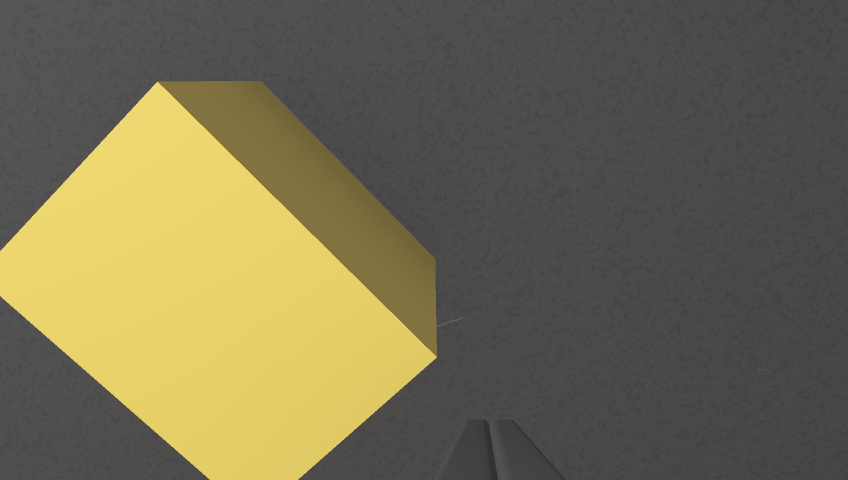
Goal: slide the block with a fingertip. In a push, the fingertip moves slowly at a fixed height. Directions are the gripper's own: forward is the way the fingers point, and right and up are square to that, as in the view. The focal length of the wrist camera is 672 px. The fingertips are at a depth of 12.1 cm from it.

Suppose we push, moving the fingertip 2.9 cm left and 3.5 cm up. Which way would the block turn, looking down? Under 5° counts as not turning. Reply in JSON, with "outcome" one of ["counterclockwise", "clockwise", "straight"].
{"outcome": "counterclockwise"}

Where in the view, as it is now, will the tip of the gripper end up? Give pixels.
(317, 242)

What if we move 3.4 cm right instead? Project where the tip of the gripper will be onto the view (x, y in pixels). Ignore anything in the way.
(678, 432)
